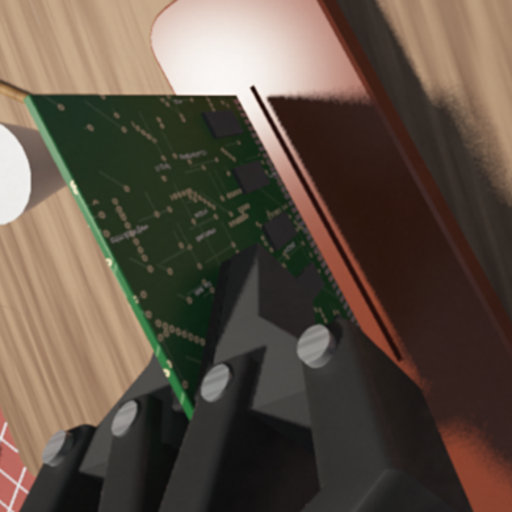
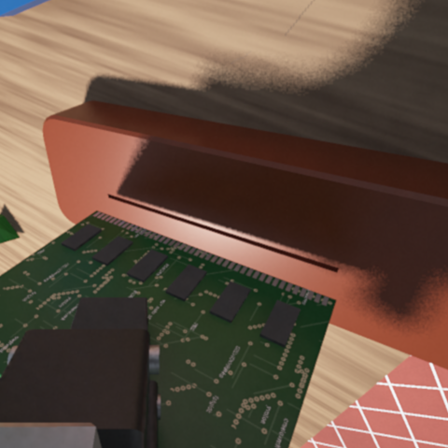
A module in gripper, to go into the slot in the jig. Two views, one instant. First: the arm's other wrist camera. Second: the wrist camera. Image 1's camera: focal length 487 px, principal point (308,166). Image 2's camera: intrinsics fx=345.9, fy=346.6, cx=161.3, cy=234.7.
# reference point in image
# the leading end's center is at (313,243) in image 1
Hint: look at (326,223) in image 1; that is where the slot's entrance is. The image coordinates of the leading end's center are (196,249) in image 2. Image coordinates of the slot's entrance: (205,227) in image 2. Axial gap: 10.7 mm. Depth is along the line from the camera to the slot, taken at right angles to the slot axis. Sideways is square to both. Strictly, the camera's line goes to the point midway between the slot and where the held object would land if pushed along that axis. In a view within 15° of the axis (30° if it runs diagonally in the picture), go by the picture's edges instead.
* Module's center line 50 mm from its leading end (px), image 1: (225,329)
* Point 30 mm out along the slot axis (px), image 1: (291,258)
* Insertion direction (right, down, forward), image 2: [0.53, -0.51, 0.68]
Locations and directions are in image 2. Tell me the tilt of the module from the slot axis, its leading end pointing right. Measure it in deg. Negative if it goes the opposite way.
1
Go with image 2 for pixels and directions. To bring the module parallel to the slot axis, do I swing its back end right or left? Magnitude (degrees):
Right, 1°
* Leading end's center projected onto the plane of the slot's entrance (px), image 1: (324,232)
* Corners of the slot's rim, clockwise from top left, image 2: (111,194), (332,266), (330,270), (111,198)
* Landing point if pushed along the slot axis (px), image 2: (210,233)
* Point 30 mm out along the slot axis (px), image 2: (161,277)
